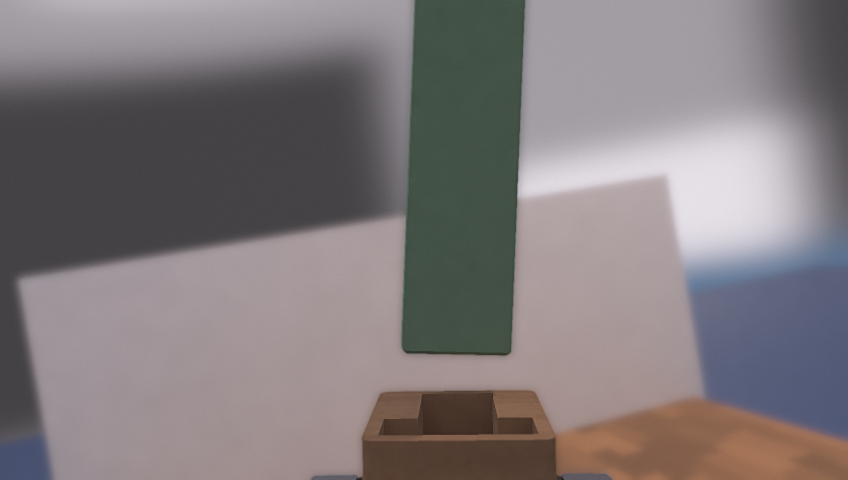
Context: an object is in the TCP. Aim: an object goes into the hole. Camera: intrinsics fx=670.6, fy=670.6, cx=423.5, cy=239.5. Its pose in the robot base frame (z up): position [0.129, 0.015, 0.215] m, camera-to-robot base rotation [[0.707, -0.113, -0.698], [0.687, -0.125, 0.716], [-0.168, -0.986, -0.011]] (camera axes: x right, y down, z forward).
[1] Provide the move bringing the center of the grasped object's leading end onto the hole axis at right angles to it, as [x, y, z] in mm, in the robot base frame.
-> [10.2, -10.4, -0.3]
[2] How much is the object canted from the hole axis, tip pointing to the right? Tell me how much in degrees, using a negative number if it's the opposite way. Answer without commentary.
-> -4
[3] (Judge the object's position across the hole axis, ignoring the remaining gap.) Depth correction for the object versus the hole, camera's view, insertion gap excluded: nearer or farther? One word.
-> nearer
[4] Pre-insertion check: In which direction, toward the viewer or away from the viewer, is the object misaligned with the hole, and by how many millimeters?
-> Away from the viewer, 15 mm
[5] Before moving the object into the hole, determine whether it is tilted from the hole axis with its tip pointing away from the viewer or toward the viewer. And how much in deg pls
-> 1° toward
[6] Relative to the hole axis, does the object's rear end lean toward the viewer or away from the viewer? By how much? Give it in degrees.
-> 1° away
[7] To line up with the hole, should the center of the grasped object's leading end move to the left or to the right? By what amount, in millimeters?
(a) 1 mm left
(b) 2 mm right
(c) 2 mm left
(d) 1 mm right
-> d
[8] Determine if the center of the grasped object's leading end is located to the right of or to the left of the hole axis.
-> left
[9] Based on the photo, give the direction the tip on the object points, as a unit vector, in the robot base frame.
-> [-0.15, -0.15, -0.98]
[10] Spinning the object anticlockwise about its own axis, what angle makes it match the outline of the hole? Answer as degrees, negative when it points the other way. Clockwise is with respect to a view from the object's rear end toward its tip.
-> -8
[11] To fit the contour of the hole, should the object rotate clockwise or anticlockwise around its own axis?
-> clockwise
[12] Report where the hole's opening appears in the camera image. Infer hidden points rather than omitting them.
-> [457, 412]
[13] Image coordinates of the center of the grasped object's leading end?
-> [449, 346]
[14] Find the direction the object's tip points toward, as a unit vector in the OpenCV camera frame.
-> [-0.04, 1.00, 0.01]
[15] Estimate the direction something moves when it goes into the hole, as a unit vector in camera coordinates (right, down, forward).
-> [0.02, 1.00, 0.03]
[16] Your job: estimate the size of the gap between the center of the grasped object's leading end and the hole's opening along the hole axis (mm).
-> 3
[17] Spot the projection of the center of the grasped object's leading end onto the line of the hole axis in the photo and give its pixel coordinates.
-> [456, 375]
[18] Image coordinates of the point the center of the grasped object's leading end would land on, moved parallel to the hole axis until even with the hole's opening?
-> [450, 376]
